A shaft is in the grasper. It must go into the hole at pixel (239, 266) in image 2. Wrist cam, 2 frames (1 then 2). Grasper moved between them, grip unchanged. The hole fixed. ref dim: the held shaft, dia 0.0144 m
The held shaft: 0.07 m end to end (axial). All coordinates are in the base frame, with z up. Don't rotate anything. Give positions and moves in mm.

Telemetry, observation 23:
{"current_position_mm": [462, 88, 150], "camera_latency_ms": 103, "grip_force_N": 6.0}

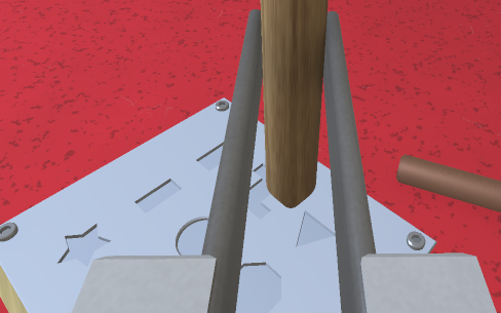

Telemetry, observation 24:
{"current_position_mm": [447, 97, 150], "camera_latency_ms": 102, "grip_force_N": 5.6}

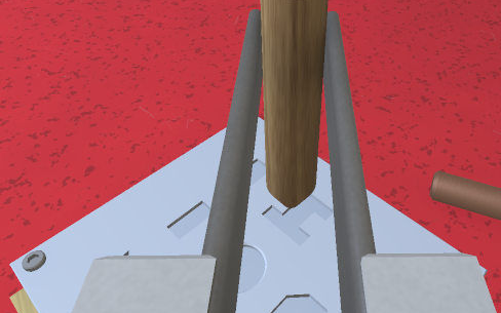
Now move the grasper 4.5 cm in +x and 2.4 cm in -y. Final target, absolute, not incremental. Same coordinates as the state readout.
[492, 73, 150]
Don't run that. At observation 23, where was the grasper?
[462, 88, 150]
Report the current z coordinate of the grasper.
150 mm
